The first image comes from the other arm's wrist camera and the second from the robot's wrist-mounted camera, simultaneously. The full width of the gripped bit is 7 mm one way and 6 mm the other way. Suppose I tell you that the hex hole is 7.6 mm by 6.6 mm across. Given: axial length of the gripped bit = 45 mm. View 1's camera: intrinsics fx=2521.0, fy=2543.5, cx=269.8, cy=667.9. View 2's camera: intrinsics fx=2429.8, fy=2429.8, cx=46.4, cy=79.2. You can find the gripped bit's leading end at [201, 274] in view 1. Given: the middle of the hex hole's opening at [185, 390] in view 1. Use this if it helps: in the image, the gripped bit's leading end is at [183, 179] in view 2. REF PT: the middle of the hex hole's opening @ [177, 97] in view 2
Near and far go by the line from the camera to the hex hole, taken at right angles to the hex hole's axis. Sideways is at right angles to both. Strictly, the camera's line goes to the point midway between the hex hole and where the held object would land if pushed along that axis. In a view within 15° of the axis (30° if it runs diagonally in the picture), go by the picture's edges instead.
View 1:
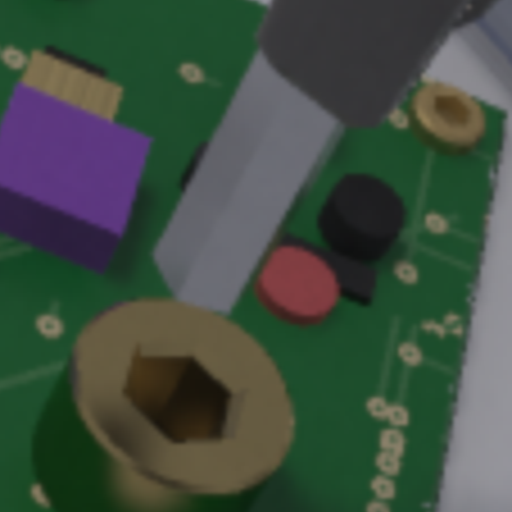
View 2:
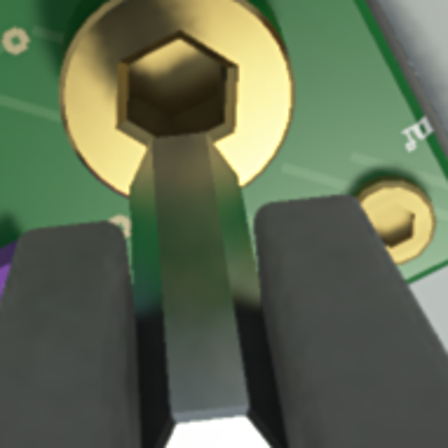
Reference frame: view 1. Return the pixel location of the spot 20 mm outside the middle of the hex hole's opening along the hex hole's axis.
[296, 196]

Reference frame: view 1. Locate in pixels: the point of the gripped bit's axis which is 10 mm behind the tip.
[257, 171]

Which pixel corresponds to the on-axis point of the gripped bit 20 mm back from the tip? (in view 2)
[195, 285]

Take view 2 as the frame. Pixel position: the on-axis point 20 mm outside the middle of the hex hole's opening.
[187, 185]

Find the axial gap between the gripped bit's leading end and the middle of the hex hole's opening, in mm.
9.4 mm

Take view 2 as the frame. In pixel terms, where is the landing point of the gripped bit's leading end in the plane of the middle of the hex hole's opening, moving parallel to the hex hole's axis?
[178, 138]

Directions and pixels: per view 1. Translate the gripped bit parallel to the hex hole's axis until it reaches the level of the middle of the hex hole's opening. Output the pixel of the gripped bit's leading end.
[153, 362]

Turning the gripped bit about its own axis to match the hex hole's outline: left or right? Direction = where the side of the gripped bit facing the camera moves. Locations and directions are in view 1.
right

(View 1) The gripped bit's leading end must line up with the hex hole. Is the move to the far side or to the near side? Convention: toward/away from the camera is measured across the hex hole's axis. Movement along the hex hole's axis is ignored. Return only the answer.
near side

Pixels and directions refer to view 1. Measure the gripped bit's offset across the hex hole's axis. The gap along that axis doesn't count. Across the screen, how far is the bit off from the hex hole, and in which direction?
2.7 mm to the left

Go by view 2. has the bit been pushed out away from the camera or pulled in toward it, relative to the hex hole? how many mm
pushed out away from the camera, 2.8 mm

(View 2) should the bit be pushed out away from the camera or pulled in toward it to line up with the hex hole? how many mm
pulled in toward the camera, 2.8 mm
